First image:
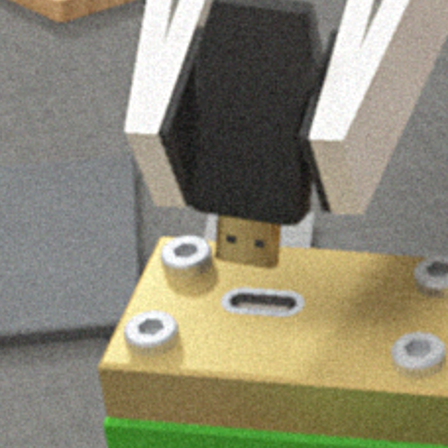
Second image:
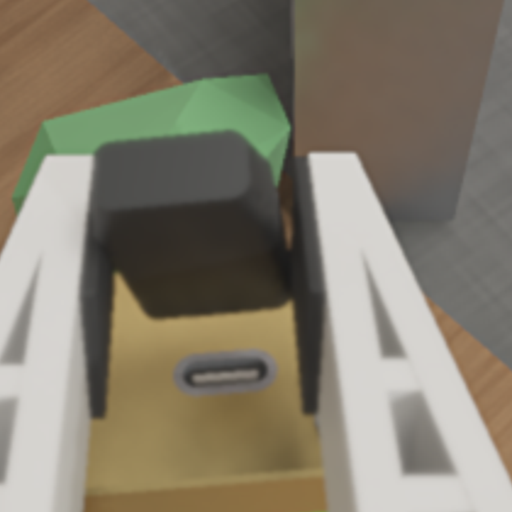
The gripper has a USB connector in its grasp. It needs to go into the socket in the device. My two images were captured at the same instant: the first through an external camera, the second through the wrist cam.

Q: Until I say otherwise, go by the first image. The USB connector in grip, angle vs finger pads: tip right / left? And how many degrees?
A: 8° left
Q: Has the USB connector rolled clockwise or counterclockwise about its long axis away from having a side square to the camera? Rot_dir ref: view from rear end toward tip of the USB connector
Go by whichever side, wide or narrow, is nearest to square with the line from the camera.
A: Clockwise
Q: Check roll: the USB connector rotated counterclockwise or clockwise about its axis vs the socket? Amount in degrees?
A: 2° clockwise
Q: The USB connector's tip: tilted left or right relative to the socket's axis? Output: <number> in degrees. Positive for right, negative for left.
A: -10
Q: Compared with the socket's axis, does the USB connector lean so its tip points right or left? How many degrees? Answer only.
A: 10° left
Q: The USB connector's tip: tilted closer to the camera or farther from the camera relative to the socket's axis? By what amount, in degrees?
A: 15° closer
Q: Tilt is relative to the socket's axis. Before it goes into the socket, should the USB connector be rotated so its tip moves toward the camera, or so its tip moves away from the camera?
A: It should be rotated so its tip moves away from the camera.
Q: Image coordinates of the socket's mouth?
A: (262, 302)
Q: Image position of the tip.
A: (246, 262)
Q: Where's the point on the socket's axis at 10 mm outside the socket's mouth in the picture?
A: (255, 241)
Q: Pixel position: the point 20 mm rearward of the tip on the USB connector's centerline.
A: (256, 112)
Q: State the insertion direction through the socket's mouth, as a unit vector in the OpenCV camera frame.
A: [0.00, 0.82, 0.58]
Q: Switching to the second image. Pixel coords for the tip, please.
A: (225, 304)
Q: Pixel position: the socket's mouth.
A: (225, 372)
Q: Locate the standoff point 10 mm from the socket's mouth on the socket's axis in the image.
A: (219, 319)
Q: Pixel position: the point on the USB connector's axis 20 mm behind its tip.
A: (196, 235)
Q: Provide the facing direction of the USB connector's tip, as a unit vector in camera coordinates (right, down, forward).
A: [0.10, 0.35, 0.93]
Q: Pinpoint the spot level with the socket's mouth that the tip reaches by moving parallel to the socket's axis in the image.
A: (229, 350)
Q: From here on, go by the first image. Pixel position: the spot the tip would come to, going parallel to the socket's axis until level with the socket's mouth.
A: (253, 314)
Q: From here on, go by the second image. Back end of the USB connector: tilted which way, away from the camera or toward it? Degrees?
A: Toward the camera, 17°
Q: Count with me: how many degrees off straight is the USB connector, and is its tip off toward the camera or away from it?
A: 17 degrees, away from the camera.
